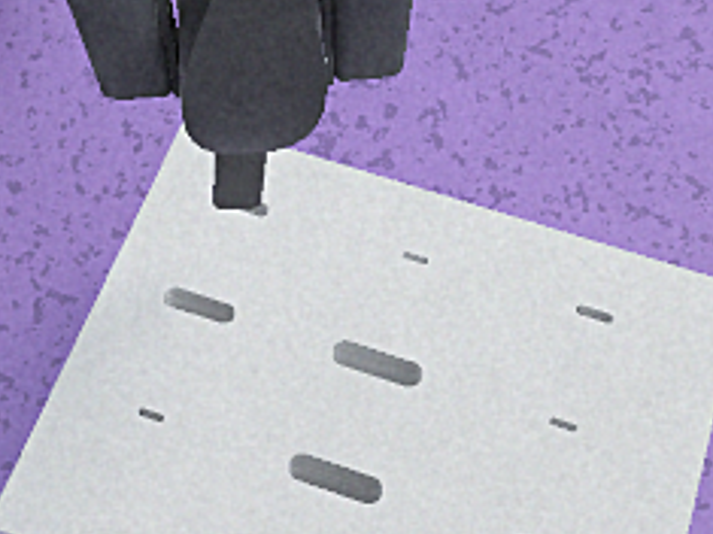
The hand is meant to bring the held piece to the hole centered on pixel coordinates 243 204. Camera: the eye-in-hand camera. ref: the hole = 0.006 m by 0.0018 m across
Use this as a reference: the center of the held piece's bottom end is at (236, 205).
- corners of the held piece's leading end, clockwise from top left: (216, 202), (256, 201), (257, 208), (216, 209)
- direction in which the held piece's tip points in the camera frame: [-0.10, 0.50, 0.86]
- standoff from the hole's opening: 10.4 mm
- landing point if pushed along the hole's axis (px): (242, 250)
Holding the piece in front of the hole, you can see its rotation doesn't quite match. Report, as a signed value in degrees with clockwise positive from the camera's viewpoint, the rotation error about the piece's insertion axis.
-25 degrees
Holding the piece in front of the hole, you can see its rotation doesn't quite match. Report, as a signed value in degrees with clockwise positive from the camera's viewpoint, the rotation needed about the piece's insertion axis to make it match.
+25 degrees
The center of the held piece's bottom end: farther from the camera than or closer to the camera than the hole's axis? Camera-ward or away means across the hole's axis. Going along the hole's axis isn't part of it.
closer
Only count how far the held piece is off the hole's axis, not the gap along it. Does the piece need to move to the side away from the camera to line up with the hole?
Yes
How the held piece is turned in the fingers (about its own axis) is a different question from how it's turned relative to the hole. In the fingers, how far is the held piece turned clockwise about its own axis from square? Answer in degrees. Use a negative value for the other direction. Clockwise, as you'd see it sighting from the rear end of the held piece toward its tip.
0
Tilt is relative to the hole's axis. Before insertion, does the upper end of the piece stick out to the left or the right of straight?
right
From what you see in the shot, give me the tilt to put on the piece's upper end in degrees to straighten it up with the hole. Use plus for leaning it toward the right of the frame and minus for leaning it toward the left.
-6°
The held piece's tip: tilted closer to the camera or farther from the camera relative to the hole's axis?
farther
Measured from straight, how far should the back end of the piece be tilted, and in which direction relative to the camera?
2°, away from the camera
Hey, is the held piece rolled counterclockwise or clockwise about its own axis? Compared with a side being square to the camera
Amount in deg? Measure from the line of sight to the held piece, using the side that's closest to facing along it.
counterclockwise, 7 degrees
